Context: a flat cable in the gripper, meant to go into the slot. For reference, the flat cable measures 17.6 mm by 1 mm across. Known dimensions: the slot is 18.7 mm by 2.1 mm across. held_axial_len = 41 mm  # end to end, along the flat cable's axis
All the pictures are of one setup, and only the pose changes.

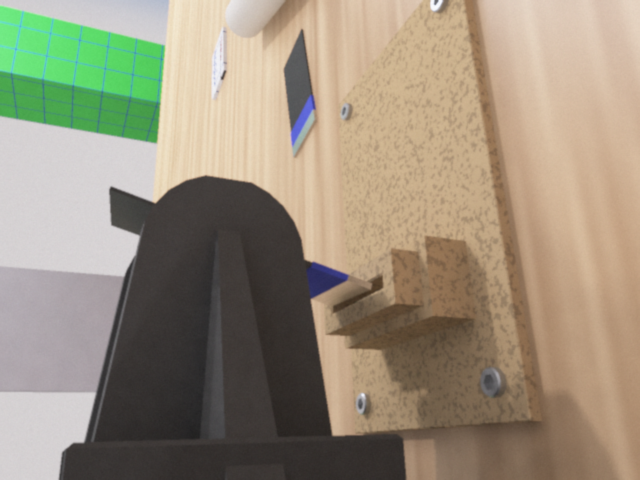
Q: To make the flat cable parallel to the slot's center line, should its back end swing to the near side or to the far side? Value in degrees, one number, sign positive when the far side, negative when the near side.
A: -8
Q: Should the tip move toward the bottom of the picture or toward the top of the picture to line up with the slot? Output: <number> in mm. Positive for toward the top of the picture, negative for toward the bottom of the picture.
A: 0
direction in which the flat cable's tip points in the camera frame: [0.91, 0.36, 0.22]

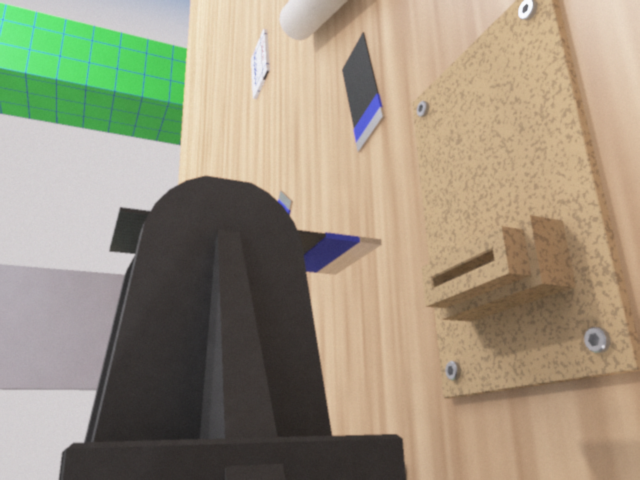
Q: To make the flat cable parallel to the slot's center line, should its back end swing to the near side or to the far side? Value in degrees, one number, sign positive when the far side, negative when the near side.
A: 0
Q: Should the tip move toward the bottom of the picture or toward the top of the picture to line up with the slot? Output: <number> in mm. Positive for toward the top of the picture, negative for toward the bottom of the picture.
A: 0
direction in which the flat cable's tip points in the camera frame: [0.91, 0.11, 0.39]

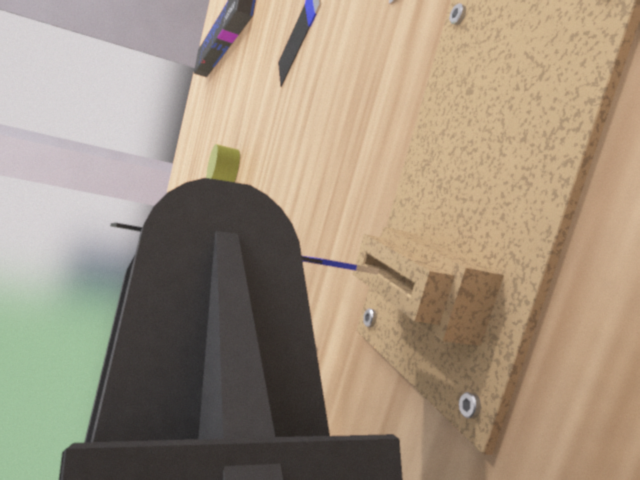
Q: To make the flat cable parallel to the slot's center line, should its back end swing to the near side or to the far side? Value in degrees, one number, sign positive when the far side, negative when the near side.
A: 0
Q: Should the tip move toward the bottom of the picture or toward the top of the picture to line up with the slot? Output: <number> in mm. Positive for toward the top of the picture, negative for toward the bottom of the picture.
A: 0
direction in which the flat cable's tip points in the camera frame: [0.90, 0.18, 0.39]

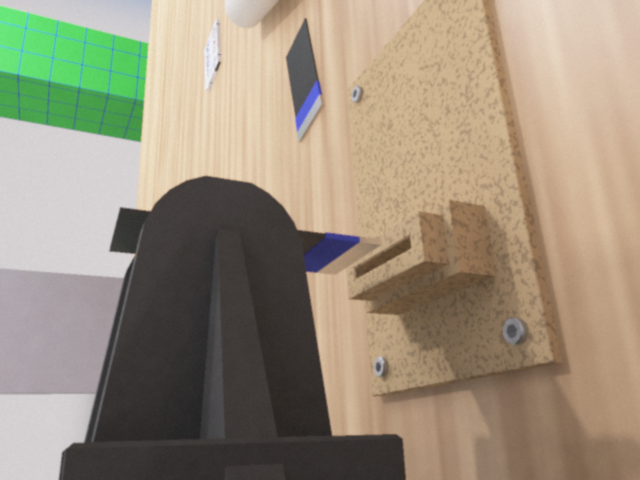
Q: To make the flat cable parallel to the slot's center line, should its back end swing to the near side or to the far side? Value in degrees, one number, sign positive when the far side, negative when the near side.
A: -2
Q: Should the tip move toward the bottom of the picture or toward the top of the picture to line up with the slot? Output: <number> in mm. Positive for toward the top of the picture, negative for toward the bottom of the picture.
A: 0
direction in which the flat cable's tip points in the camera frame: [0.91, 0.11, 0.39]

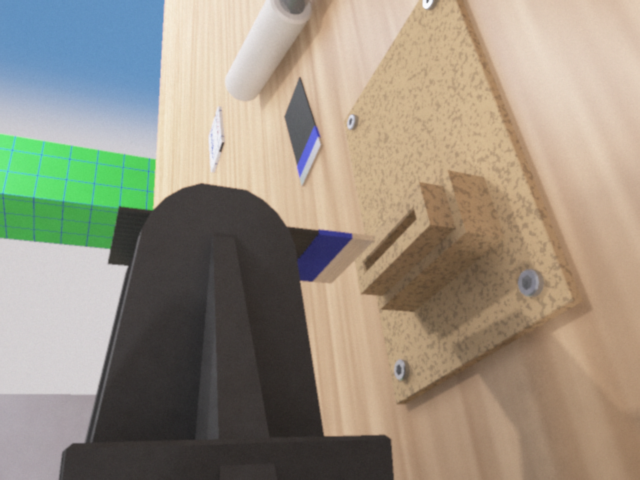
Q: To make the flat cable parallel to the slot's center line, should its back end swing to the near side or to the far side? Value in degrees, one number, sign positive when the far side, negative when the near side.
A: 0
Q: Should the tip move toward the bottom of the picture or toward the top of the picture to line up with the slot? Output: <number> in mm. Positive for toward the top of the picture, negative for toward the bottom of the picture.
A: 4
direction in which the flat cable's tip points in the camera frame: [0.92, 0.11, 0.39]

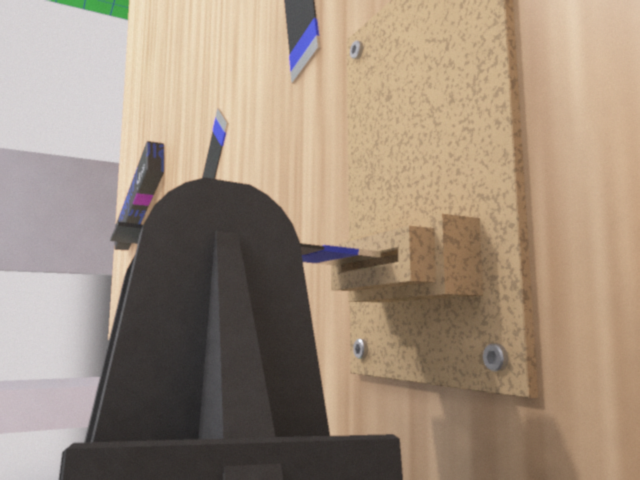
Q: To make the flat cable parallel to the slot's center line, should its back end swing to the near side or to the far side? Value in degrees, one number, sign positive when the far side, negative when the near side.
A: -4
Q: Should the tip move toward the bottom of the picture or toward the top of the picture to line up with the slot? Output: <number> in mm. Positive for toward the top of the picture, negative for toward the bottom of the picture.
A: 0
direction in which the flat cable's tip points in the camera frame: [0.91, 0.11, 0.39]

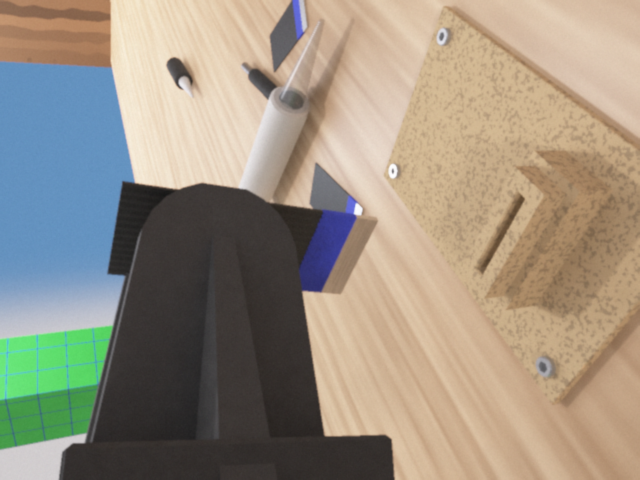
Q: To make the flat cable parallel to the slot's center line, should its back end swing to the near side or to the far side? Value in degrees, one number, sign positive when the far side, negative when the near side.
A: 0
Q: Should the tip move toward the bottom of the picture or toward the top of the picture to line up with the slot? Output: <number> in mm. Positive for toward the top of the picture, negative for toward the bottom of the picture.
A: 2
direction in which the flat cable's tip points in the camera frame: [0.91, 0.11, 0.39]
